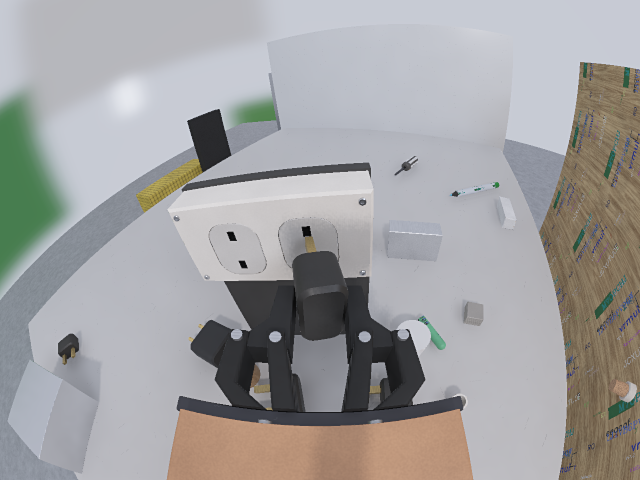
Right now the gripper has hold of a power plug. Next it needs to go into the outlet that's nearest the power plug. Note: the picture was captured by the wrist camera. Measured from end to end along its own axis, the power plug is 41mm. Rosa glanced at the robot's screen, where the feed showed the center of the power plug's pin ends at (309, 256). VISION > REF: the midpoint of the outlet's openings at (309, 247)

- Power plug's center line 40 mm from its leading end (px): (323, 317)
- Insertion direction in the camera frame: [0.05, -0.63, 0.78]
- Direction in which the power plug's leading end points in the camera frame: [-0.18, -0.61, 0.77]
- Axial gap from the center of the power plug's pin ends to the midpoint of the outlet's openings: 4 mm
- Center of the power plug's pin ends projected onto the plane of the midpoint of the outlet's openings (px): (309, 252)
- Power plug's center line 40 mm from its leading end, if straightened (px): (302, 319)
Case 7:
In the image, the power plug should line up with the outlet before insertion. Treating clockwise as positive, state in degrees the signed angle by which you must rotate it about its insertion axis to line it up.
-6°
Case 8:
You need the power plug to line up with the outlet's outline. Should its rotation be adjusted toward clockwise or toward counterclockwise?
It should be adjusted toward counterclockwise.
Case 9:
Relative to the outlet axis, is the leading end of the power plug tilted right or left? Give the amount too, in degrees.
Left, 13 degrees
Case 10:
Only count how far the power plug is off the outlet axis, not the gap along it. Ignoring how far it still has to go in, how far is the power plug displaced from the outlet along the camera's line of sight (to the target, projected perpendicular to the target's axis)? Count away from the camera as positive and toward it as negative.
+3 mm
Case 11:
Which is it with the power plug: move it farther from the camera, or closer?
Move it closer to the camera, 3 mm.
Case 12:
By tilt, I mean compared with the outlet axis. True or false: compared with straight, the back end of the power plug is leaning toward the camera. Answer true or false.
true
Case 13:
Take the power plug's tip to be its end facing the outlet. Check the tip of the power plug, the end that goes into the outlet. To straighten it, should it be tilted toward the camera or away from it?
Toward the camera
